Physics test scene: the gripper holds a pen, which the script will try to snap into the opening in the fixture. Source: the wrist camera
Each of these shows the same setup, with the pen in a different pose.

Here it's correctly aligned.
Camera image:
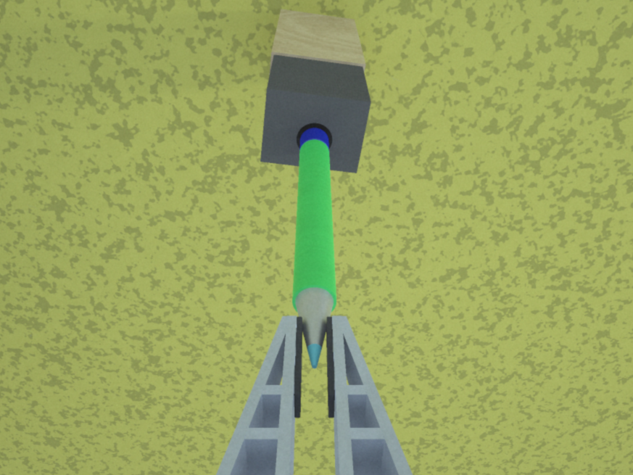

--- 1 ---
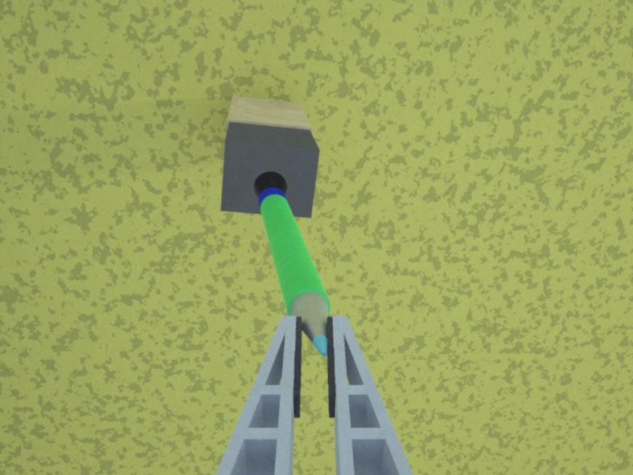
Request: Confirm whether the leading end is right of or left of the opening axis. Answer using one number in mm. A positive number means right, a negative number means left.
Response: 0.0
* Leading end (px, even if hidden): (271, 199)
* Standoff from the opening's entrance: 9.7 mm

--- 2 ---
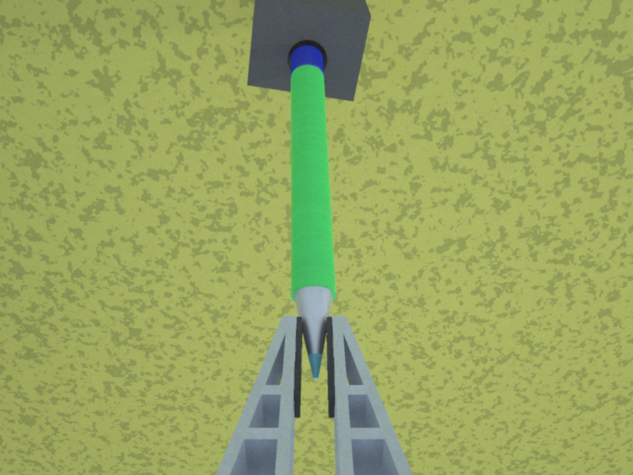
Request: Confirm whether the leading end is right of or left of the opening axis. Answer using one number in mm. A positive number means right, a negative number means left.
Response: -0.3
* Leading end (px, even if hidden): (306, 57)
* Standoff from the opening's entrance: 2.7 mm

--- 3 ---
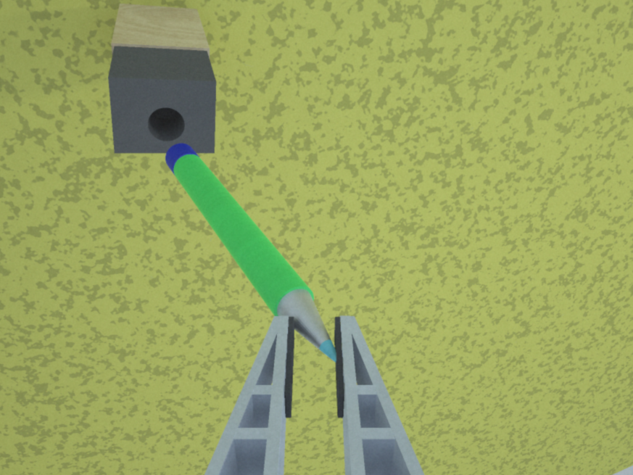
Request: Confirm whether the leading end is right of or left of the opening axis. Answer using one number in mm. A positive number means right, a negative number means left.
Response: +3.6
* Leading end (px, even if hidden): (179, 156)
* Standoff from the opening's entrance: 18.4 mm

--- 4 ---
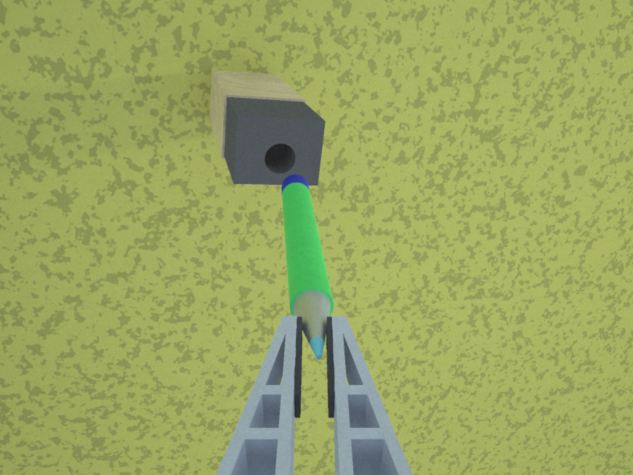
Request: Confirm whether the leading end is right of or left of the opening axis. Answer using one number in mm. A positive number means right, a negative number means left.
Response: +0.6
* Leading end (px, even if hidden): (294, 186)
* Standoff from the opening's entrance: 26.1 mm

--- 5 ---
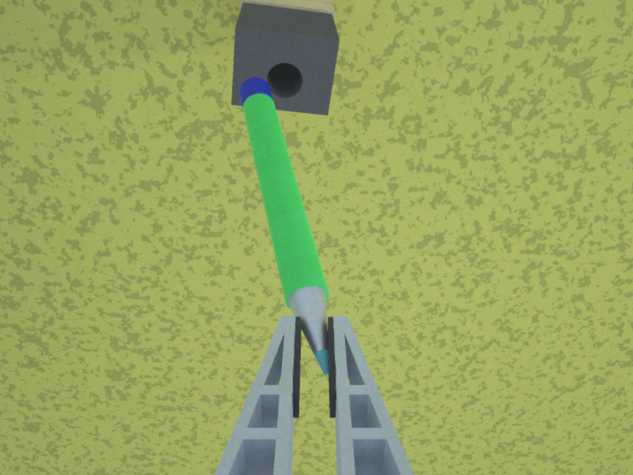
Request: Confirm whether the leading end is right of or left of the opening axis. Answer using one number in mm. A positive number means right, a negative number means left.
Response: -10.7
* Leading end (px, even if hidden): (254, 89)
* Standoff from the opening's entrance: 17.7 mm

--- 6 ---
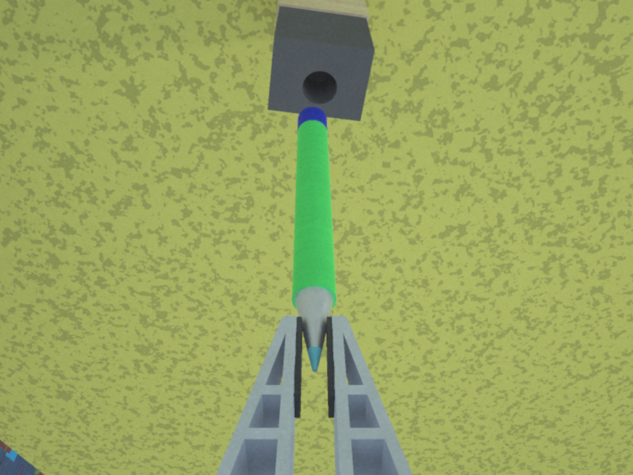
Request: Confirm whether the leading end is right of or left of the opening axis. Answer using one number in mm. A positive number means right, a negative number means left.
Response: -2.9
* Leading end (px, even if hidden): (312, 118)
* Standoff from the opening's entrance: 19.1 mm

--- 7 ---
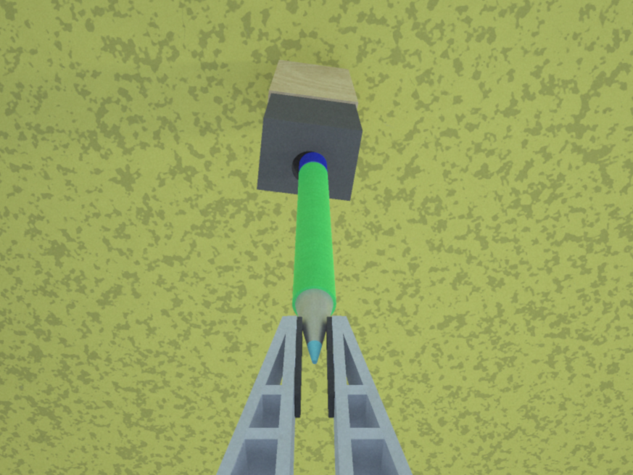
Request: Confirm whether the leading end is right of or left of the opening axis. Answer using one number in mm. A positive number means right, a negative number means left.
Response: +1.6
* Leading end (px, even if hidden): (313, 164)
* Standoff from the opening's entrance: 2.1 mm
